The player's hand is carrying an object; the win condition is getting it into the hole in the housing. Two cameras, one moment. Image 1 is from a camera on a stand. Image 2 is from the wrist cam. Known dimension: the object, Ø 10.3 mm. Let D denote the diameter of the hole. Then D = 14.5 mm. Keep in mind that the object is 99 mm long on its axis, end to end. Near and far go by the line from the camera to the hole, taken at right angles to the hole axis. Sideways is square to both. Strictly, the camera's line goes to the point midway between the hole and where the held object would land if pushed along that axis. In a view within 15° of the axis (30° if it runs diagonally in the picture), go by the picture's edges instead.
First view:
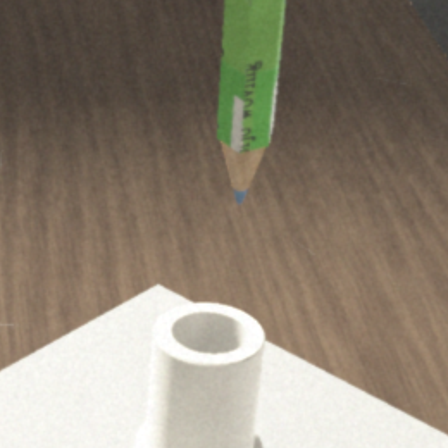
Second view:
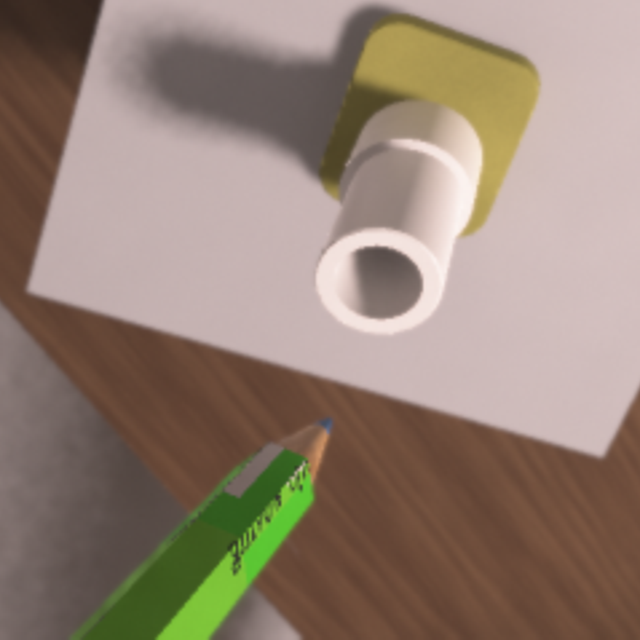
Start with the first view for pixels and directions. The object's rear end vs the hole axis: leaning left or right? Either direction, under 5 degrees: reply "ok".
ok

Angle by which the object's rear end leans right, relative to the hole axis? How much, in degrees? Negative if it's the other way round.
-1

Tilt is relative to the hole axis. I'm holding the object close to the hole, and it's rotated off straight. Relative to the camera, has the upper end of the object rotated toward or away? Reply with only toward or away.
toward

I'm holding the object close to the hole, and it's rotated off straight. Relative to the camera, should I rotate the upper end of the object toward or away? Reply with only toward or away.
away

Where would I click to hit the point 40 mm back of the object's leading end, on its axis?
[251, 46]

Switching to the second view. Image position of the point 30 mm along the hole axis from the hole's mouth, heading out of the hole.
[335, 416]

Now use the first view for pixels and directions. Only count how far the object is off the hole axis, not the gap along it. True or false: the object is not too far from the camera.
False

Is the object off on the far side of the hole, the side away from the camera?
Yes

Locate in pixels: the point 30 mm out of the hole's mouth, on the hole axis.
[222, 191]

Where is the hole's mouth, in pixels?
[209, 332]

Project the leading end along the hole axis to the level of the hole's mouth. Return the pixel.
[227, 323]

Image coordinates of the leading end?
[239, 201]

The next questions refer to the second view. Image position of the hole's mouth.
[378, 283]

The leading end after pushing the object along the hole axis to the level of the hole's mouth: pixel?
[366, 305]

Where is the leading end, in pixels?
[328, 421]

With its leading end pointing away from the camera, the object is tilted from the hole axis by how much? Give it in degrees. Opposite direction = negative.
19

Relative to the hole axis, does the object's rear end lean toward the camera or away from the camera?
toward
